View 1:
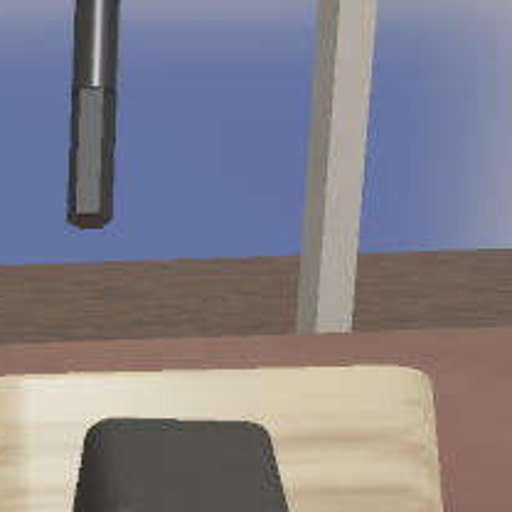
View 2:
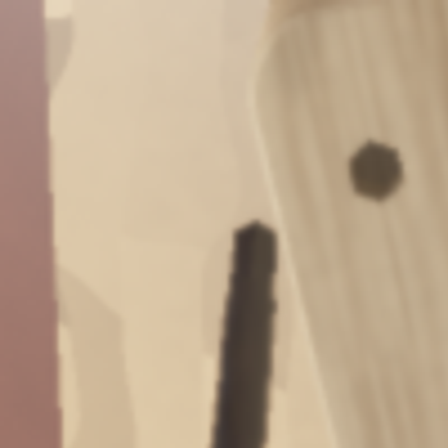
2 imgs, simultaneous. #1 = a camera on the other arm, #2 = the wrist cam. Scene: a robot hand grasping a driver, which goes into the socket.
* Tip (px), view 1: [89, 223]
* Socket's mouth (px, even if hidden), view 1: [84, 398]
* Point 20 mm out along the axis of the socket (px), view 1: [70, 151]
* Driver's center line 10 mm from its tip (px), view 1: [94, 96]
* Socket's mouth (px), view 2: [376, 171]
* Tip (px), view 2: [256, 243]
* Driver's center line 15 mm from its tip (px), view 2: [247, 336]
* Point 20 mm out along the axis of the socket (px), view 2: [367, 259]
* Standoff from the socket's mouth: 11 mm
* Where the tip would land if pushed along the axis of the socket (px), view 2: [266, 194]
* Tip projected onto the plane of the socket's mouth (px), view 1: [98, 370]
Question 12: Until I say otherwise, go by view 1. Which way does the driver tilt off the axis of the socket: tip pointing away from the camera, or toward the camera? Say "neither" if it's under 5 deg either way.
neither
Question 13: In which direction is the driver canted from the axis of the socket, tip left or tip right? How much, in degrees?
5 deg left
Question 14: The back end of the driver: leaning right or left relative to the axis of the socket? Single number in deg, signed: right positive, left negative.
5
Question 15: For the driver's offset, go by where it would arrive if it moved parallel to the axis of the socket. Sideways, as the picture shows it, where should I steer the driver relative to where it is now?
Further left
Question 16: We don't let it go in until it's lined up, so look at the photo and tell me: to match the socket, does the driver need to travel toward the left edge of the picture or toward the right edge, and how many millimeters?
Toward the left edge, 1 mm
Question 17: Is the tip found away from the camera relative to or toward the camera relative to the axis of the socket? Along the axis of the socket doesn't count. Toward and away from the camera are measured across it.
Toward
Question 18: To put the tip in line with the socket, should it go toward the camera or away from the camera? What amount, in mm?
8 mm away
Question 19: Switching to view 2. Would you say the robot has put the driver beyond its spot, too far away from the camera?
Yes
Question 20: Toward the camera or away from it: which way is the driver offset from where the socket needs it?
Away
